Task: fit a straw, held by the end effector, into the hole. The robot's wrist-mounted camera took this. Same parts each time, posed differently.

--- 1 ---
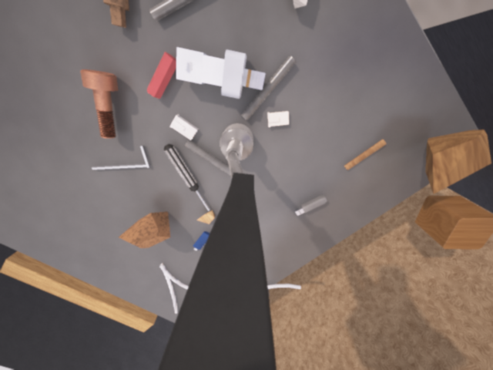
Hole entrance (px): [233, 155]

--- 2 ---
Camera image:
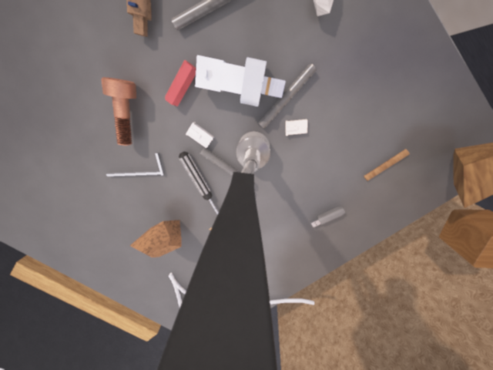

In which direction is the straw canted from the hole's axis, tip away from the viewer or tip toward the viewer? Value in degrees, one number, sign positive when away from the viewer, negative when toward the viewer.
4
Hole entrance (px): [251, 164]
